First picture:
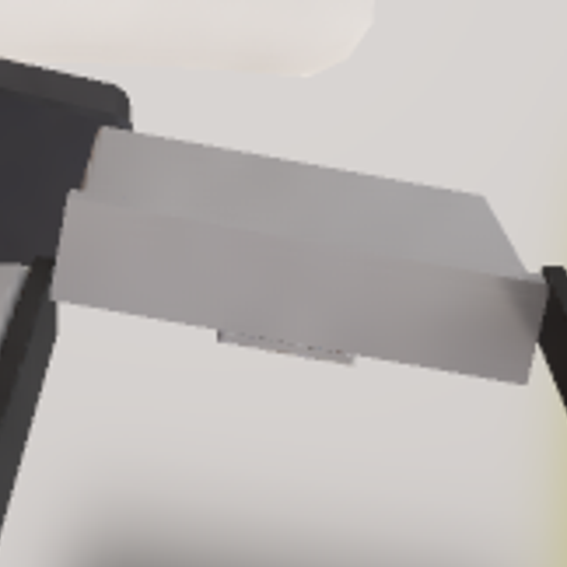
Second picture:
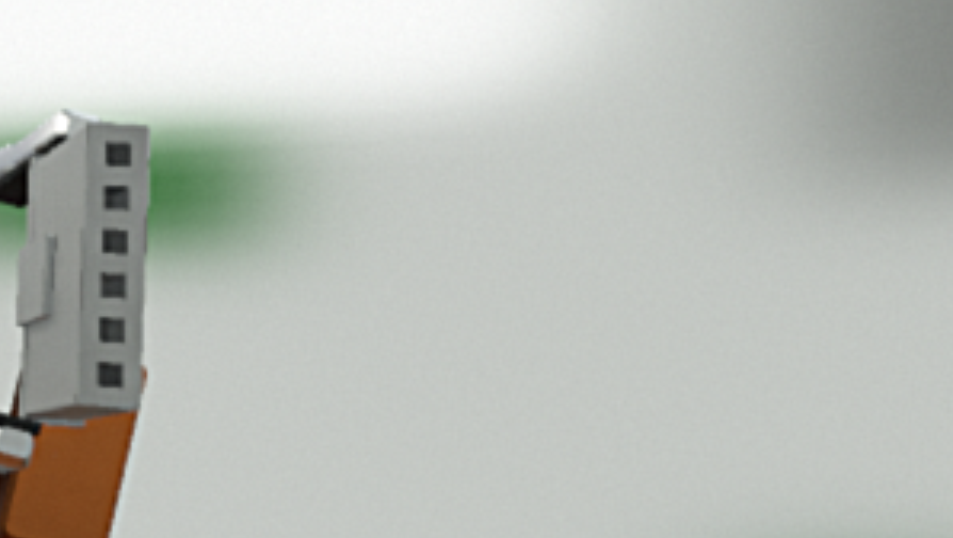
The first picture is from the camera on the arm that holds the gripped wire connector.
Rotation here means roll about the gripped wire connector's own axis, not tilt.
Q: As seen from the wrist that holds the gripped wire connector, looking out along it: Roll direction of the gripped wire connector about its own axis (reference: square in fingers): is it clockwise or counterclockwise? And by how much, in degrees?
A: clockwise, 10°

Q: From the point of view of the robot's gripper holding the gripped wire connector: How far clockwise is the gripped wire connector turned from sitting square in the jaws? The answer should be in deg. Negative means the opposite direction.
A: 10

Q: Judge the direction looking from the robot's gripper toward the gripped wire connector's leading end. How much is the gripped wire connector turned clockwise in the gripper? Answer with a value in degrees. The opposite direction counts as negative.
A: 10

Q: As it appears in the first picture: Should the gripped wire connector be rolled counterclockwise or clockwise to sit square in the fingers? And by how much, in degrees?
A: counterclockwise, 10°
